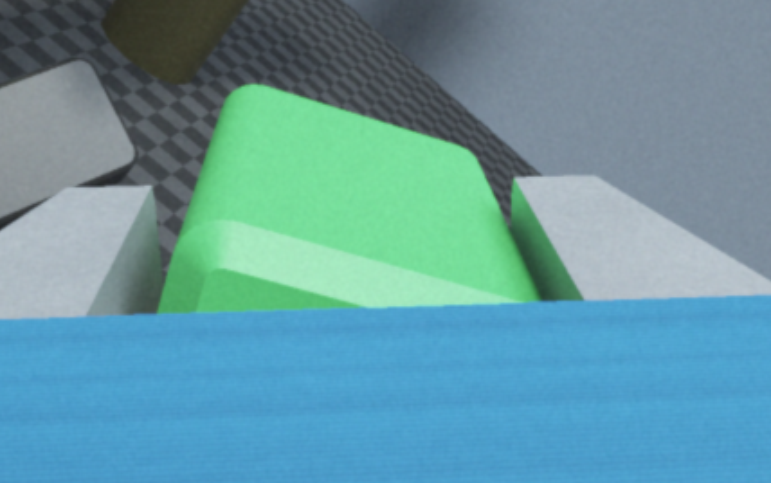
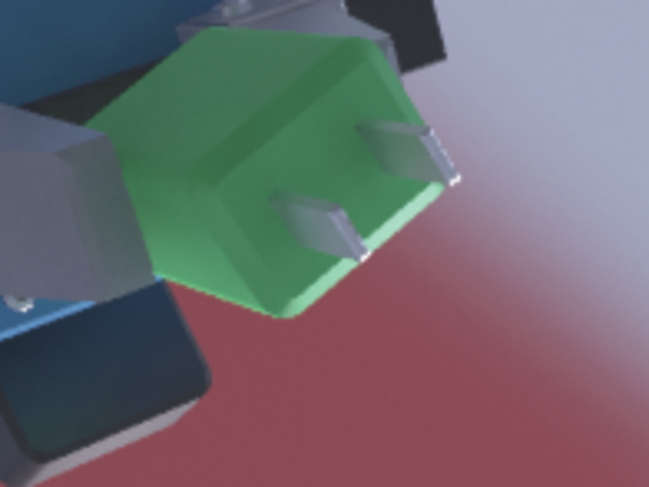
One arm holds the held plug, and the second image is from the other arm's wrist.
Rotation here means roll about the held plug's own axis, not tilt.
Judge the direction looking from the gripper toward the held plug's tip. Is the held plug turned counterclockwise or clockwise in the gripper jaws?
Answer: clockwise
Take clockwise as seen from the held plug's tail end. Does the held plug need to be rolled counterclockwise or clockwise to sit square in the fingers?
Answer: counterclockwise
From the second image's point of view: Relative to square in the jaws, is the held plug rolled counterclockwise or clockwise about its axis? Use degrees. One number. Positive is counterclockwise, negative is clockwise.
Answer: 19
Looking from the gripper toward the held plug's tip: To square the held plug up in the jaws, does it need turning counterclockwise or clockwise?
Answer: counterclockwise
